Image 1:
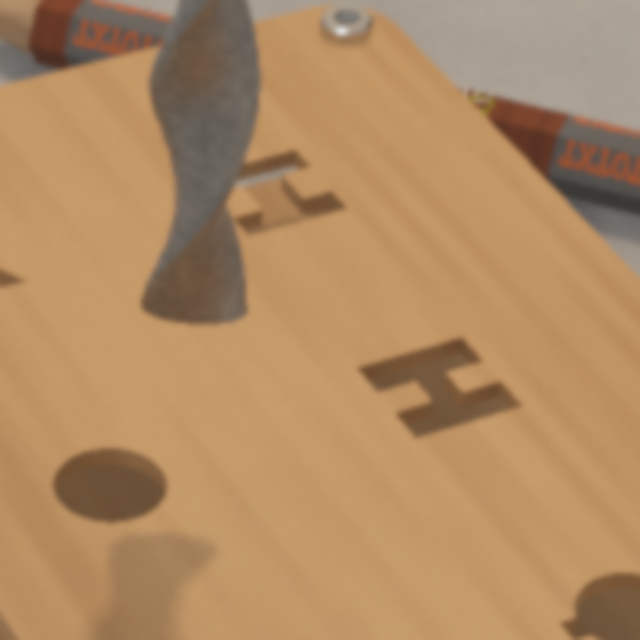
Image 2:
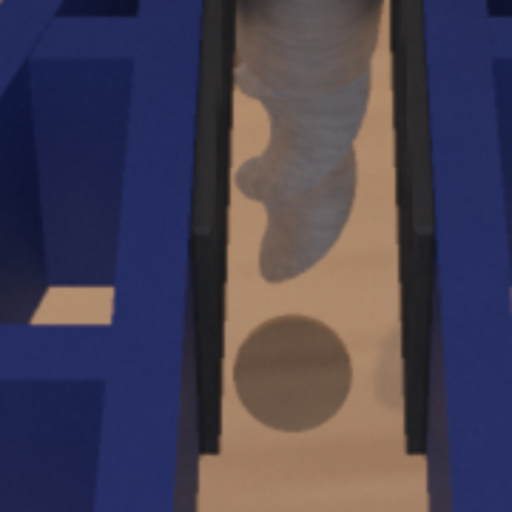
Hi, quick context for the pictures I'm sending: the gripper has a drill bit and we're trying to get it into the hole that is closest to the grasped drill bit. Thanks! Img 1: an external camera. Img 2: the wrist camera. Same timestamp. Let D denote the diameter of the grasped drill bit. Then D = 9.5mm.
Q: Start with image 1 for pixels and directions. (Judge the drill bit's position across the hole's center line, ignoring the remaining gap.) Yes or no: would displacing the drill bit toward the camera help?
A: Yes

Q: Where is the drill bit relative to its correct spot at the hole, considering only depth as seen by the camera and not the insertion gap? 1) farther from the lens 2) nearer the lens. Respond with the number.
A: 1

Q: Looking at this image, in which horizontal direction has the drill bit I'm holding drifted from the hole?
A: To the right.

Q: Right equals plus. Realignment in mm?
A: -7 mm

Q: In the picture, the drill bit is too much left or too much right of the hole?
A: Too much right
